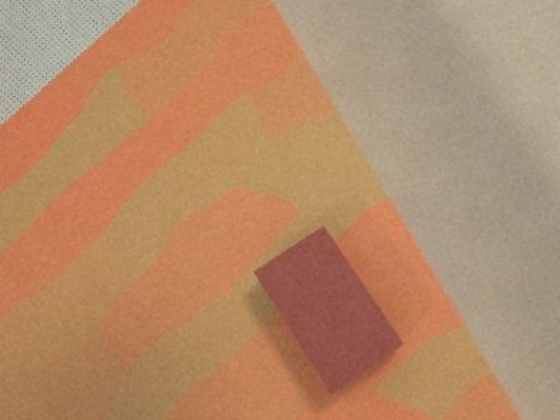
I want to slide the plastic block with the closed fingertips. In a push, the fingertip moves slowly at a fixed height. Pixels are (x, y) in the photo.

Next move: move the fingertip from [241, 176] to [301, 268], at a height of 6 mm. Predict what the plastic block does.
It slides along with almost no turn.
